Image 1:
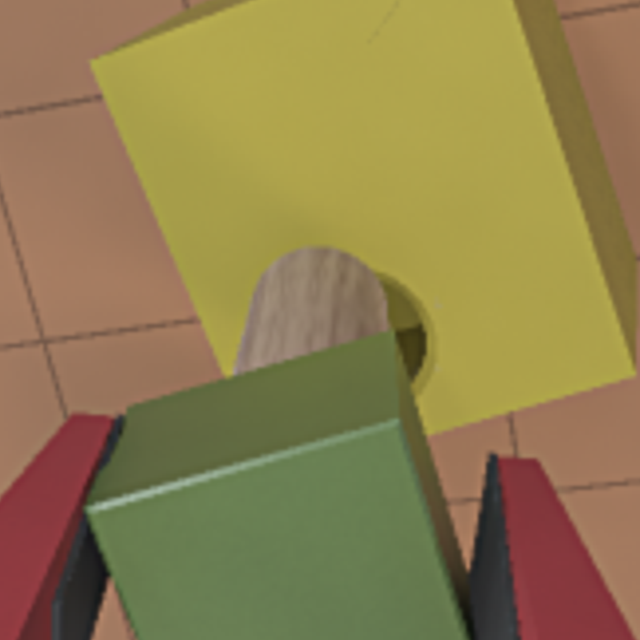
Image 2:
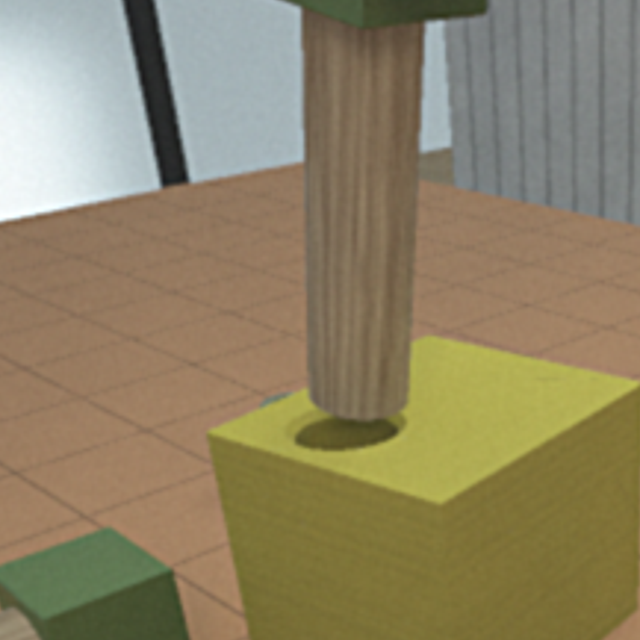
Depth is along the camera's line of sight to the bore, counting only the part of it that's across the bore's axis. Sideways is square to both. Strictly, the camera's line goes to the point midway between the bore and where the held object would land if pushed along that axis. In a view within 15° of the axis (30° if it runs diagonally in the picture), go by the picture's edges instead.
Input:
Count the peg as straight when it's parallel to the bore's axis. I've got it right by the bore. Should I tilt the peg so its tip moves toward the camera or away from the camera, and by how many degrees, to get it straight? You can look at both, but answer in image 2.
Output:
Tip toward the camera, 7°

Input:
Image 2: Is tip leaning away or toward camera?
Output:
away

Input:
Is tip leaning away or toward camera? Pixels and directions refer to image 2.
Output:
away

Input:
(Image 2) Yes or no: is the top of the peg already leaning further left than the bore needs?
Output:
no

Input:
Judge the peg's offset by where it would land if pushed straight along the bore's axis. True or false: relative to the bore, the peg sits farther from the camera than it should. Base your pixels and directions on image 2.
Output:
True

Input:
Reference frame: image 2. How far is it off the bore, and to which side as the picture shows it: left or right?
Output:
3.7 mm to the right

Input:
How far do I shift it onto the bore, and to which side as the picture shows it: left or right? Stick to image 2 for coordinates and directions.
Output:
3.7 mm to the left
